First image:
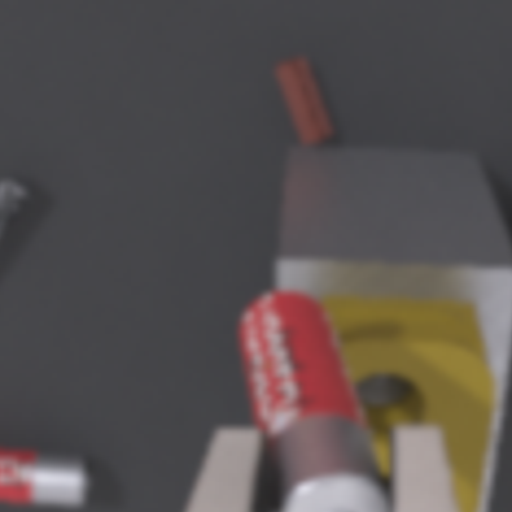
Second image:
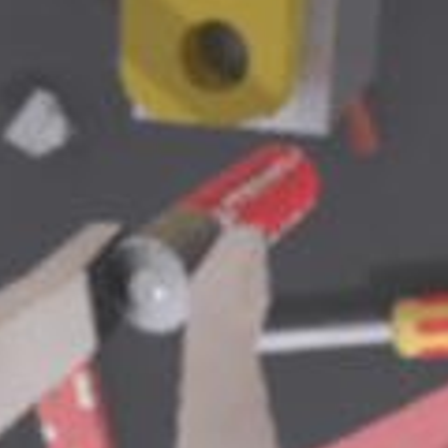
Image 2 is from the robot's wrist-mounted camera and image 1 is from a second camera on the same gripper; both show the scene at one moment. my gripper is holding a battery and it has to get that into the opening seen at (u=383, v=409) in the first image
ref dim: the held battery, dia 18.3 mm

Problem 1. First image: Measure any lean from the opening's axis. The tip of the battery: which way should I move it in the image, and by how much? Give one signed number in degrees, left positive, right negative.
-9°
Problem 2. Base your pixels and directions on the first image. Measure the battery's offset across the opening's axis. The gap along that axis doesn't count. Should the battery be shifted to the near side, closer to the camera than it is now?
No
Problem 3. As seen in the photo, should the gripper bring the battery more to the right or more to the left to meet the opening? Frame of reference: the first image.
It should bring it more to the right.
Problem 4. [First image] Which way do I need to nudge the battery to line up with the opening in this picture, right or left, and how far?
Right, 20.6 mm
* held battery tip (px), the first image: [286, 330]
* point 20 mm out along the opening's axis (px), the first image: [388, 459]
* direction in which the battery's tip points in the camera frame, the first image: [-0.16, -0.57, 0.81]
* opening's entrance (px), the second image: [213, 57]
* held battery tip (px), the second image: [282, 181]
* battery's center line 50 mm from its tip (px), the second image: [185, 256]
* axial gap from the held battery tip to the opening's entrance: 13.0 mm
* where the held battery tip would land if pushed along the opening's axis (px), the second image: [294, 165]
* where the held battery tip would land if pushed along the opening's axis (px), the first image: [287, 301]
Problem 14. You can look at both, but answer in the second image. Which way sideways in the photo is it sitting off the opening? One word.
right
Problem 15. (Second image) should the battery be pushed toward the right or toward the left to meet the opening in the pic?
toward the left
